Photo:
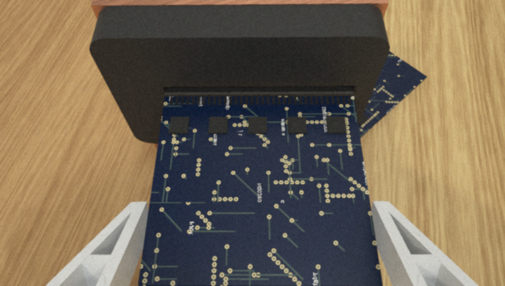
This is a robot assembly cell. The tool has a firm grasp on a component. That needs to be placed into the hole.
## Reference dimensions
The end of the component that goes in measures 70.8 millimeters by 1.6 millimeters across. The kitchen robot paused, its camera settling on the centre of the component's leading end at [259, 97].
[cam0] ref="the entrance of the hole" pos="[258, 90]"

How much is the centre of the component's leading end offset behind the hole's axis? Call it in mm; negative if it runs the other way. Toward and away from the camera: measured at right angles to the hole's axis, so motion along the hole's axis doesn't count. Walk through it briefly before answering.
Leading end at [259, 97], hole at [258, 90]
Gap along the axis ≈ 4.0 mm
Pushed straight in, it lands at [258, 88]
Its miss has a component of 1.7 px toward the viewer
Scale that way ≈ 1.61 px/mm
Offset = 1.7 / 1.61 = 1.1 mm
Answer: -1.1
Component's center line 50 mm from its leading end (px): [259, 226]
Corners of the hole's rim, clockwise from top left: [163, 87], [355, 86], [353, 92], [165, 93]
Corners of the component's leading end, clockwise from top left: [168, 96], [350, 95], [349, 98], [169, 98]
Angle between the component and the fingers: 34 deg
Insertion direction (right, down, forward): [0.00, -0.87, 0.50]
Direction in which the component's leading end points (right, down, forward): [0.00, -0.87, 0.50]
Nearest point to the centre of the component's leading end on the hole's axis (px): [258, 98]
